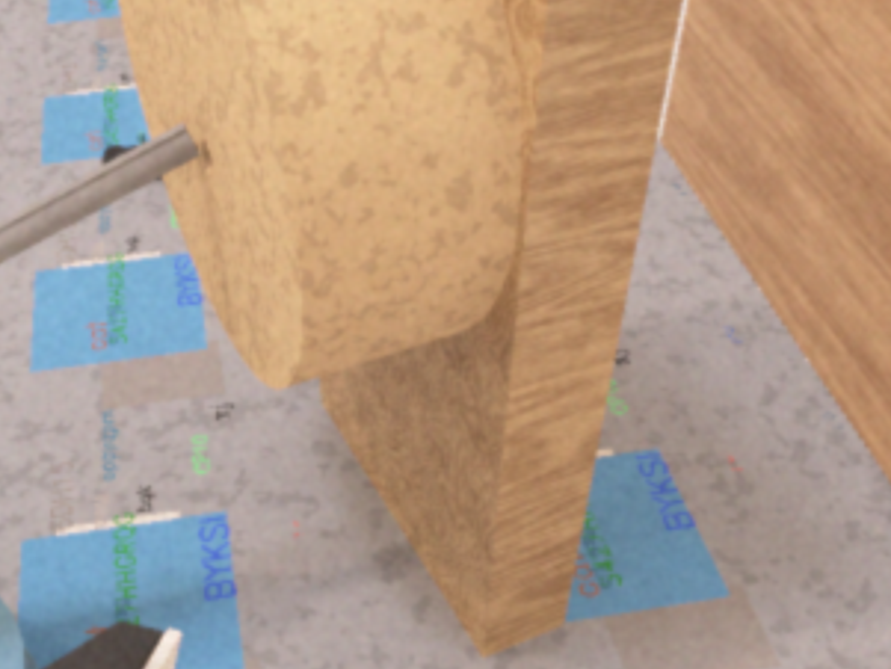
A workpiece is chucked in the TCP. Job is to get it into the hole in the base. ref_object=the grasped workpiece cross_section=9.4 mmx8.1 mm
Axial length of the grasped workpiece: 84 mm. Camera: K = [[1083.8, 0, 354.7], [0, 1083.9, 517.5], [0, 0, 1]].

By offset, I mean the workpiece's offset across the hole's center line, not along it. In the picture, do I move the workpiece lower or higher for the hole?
Move it lower in the picture.

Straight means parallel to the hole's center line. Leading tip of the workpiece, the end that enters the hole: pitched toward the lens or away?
Toward the lens

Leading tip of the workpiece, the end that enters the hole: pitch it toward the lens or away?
Away

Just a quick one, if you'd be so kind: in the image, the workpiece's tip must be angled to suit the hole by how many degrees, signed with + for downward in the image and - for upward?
+13°

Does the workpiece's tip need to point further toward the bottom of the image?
Yes

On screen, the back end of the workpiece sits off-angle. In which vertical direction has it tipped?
Down
